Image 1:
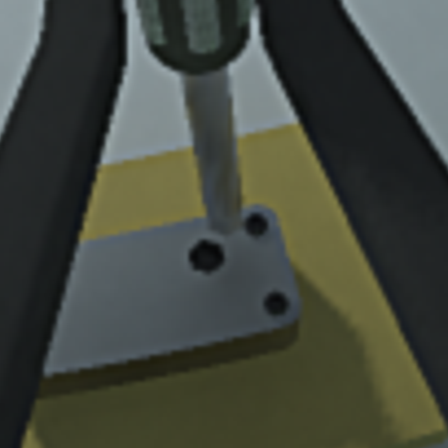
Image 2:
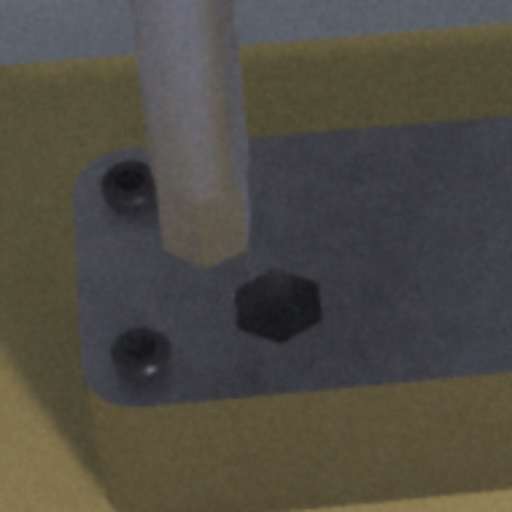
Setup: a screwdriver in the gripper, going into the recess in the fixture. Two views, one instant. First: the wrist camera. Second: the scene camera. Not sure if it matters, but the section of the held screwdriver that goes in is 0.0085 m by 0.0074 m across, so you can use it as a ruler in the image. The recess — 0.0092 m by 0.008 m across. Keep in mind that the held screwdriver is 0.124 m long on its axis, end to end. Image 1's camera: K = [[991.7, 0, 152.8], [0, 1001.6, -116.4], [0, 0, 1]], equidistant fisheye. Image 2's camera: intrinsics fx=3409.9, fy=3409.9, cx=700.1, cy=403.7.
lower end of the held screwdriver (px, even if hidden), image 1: (225, 220)
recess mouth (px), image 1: (206, 256)
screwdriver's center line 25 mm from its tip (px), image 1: (218, 167)
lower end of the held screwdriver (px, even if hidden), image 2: (207, 234)
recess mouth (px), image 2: (277, 305)
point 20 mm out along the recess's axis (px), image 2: (263, 164)
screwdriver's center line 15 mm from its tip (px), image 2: (195, 125)
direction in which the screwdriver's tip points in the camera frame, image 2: [-0.05, 0.58, 0.81]
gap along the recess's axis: 13.3 mm
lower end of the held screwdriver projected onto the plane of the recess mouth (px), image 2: (218, 326)
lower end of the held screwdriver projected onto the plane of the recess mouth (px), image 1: (228, 244)

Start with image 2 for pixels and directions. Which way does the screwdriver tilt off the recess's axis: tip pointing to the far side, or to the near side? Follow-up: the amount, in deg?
1° to the far side

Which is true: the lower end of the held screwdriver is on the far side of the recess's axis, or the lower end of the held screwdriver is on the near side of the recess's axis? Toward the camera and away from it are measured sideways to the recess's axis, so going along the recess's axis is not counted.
near side

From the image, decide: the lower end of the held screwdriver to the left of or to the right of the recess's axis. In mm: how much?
5.6 mm left

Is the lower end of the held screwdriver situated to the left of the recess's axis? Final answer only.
yes

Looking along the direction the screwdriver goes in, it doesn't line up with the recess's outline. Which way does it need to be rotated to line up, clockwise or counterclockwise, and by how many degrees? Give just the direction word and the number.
counterclockwise 7

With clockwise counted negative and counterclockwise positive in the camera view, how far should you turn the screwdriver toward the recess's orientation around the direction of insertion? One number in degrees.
+7°
